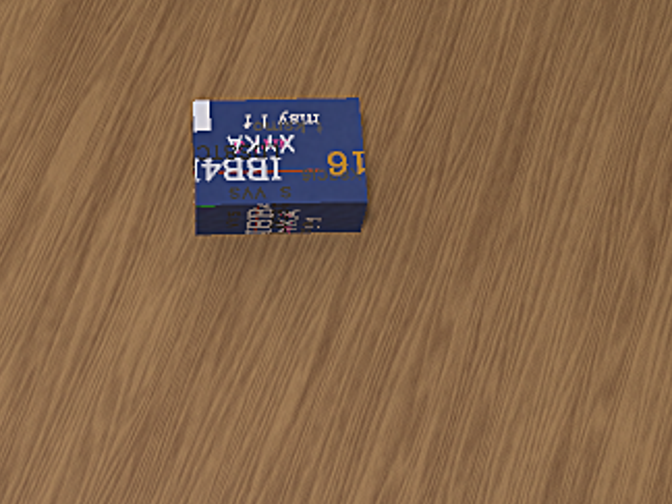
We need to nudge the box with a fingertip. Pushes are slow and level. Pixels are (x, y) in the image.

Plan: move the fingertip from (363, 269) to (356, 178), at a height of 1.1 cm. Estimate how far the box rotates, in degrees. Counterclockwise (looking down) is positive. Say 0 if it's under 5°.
41
